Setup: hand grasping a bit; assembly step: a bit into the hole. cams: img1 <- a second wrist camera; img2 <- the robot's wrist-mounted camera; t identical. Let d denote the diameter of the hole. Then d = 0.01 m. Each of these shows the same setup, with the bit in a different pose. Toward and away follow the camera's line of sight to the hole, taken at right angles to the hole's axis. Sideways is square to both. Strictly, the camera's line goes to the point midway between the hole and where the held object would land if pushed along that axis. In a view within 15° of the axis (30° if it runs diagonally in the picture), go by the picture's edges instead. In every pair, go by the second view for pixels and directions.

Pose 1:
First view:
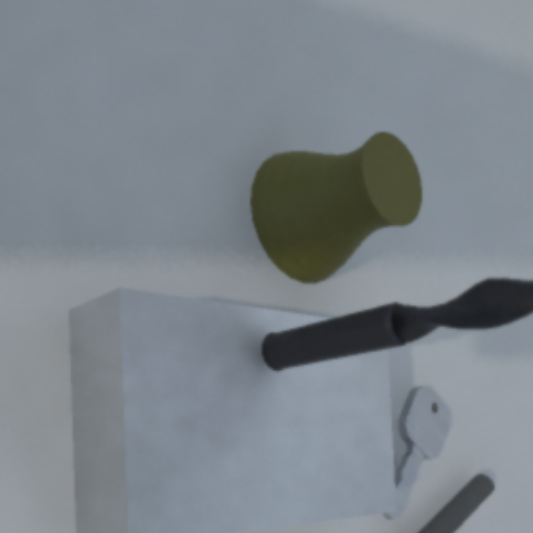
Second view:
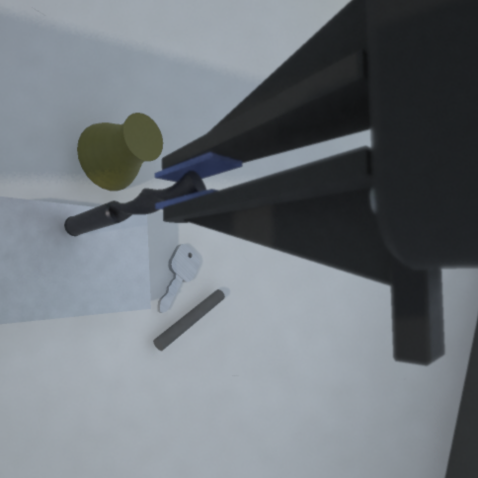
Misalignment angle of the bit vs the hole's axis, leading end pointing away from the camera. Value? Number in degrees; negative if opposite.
0
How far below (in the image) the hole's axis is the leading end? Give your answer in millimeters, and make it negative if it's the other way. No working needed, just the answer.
0
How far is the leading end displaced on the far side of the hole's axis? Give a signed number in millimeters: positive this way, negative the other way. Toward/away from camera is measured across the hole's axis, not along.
0
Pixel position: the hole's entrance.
[74, 226]
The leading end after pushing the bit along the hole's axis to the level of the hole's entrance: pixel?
[74, 226]
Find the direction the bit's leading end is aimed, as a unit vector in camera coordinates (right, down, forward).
[-0.66, 0.07, 0.75]

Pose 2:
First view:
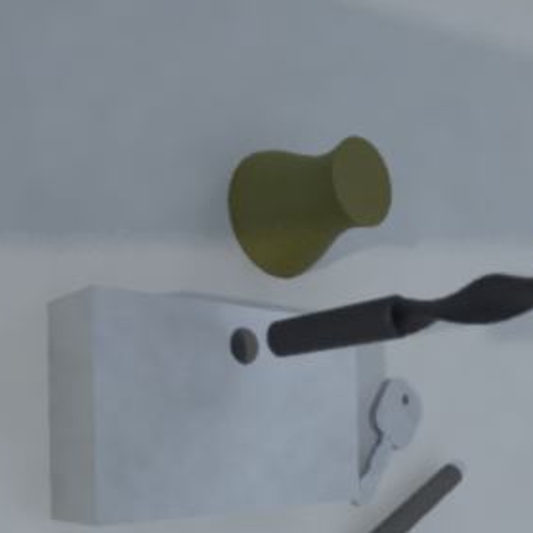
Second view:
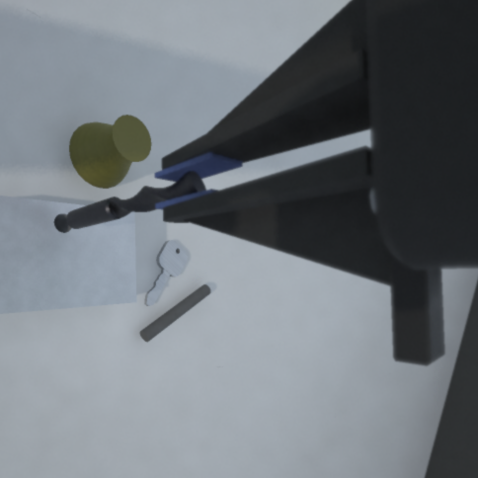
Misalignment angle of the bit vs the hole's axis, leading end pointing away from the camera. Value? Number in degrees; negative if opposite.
0
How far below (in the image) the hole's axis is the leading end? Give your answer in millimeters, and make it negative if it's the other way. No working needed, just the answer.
0
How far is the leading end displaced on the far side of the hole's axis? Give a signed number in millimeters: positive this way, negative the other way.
0
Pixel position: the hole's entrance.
[63, 223]
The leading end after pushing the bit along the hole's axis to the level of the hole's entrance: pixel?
[63, 223]
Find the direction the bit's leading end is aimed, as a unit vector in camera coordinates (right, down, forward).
[-0.66, 0.03, 0.75]

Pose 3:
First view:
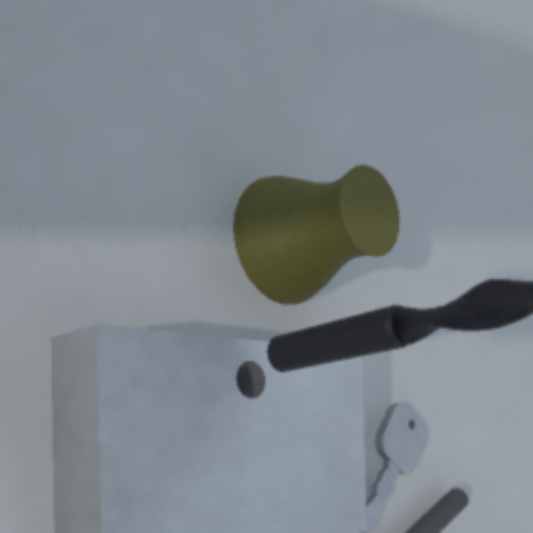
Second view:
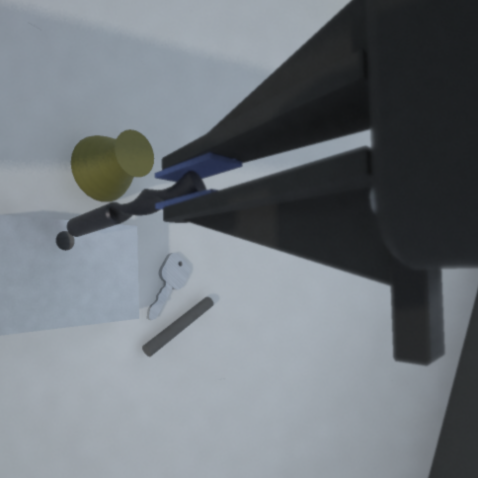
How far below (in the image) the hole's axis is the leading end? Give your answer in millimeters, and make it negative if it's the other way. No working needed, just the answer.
-5
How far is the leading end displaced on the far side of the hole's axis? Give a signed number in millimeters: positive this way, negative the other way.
2
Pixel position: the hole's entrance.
[65, 240]
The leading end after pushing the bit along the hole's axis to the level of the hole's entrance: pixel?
[66, 230]
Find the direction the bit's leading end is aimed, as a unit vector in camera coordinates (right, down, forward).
[-0.66, 0.08, 0.75]
